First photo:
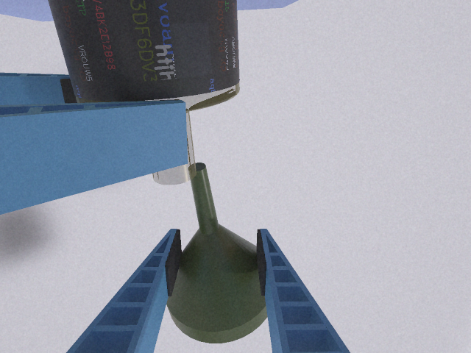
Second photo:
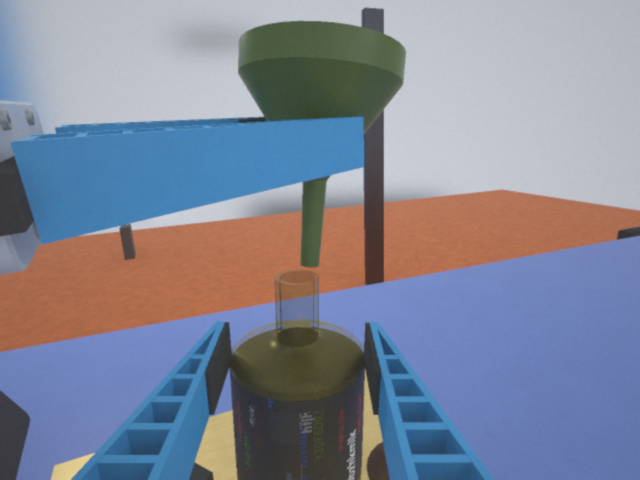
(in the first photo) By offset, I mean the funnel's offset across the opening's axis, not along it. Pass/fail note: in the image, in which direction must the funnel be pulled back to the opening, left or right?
Left
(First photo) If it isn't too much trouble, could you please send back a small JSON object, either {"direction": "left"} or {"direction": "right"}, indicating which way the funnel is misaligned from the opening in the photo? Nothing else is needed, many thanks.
{"direction": "right"}
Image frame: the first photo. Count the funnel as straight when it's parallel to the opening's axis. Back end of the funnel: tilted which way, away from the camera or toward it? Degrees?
Away from the camera, 5°
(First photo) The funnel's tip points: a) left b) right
a
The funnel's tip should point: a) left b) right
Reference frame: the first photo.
b
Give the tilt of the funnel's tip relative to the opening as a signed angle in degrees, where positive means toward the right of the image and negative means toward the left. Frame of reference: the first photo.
-5°
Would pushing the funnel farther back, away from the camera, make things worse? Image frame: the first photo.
Yes
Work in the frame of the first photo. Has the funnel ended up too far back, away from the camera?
Yes
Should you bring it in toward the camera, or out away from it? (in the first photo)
In toward the camera
